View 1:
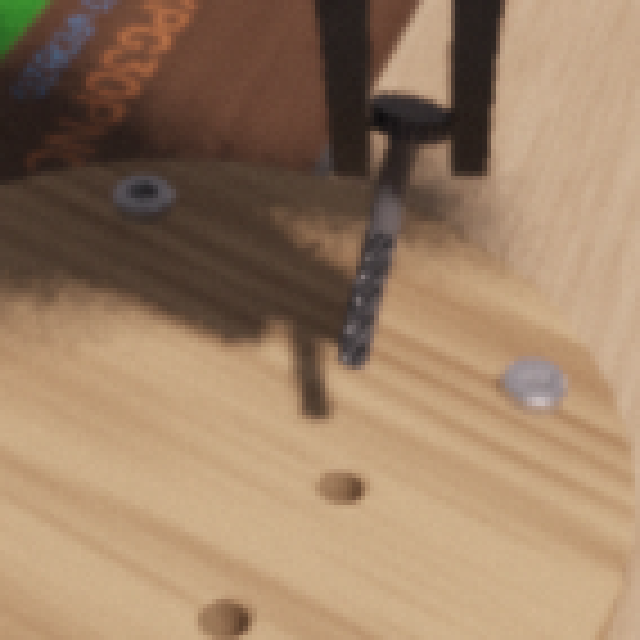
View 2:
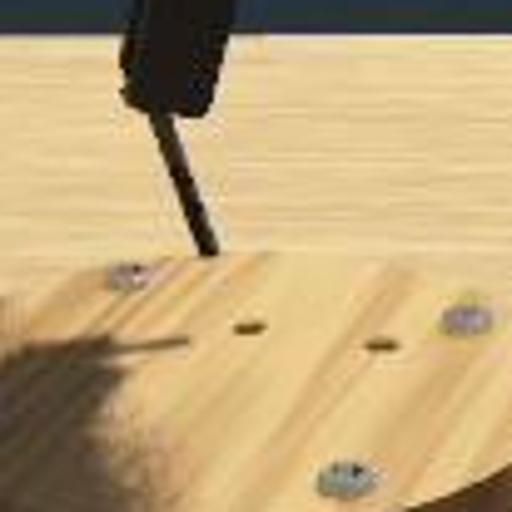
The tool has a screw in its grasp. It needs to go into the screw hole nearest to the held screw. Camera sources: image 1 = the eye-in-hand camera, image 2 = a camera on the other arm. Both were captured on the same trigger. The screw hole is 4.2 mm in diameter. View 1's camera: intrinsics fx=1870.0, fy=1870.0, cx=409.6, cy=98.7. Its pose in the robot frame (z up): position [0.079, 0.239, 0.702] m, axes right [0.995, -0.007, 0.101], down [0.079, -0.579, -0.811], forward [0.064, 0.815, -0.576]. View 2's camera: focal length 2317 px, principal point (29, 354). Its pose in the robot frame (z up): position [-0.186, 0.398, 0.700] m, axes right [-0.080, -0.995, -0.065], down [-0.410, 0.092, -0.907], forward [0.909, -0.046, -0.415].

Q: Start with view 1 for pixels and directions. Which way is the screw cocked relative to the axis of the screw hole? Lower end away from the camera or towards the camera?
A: Towards
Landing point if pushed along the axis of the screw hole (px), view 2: (213, 329)
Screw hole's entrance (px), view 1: (340, 483)
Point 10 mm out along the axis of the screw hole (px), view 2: (245, 256)
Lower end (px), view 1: (351, 362)
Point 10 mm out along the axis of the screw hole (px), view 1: (349, 403)
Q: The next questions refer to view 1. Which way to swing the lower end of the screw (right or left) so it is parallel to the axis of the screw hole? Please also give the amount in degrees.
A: Right, 6 deg
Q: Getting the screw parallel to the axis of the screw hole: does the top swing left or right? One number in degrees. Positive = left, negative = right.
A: 6
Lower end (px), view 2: (210, 255)
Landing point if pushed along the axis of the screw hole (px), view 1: (341, 446)
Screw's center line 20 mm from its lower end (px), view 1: (400, 154)
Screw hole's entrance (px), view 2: (247, 326)
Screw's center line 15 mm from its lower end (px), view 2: (171, 149)
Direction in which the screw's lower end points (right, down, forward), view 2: [0.35, 0.89, 0.29]
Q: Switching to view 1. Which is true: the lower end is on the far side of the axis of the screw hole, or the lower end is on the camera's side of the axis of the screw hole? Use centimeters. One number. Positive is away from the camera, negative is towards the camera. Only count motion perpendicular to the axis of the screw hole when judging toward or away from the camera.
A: 0.5
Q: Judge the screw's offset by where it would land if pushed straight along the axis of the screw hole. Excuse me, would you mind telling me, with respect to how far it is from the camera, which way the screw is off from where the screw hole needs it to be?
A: Too far from the camera
